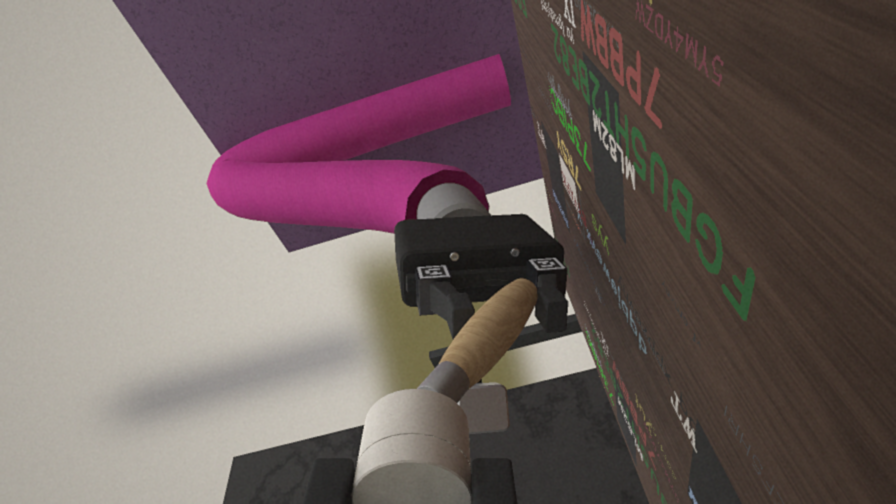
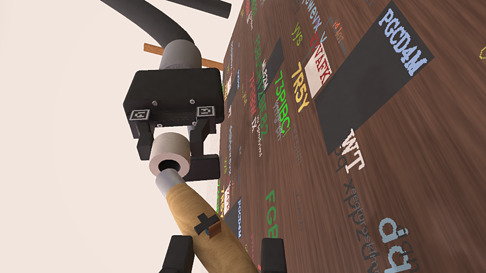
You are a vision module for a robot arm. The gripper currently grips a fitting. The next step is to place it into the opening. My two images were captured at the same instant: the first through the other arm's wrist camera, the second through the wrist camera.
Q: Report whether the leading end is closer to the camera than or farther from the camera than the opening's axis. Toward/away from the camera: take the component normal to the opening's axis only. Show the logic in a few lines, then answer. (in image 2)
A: Leading end at (166, 177), opening at (169, 167)
Gap along the axis ≈ 28.0 mm
Pushed straight in, it lands at (170, 147)
Its miss has a component of 19.2 px closer to the camera
Scale that way ≈ 0.98 px/mm
Offset = 19.2 / 0.98 = 19.6 mm
Answer: closer
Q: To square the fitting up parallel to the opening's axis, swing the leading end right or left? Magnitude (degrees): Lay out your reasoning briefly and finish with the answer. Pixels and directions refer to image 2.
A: Leading end at (166, 177)
50 mm back along its center line: (208, 235)
If it were straight, that would be at (156, 254)
The difference has a component of 50.6 px right
At about 2.02 px/mm, that's 50.6 / 2.02 = 25.0 mm
Its rear end leans asin(25.0 / 50) = 30° that way, so its leading end points left
Answer: right, 30°
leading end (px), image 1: (431, 402)
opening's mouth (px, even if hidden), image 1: (416, 426)
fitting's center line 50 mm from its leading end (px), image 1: (492, 329)
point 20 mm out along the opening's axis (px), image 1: (420, 378)
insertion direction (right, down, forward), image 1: [0.00, 0.48, -0.88]
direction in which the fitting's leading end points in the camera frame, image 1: [-0.52, 0.41, -0.75]
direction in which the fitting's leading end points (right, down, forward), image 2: [-0.62, -0.51, 0.60]
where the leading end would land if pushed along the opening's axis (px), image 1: (429, 469)
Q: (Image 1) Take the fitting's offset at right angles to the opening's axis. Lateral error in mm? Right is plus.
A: 4.4 mm
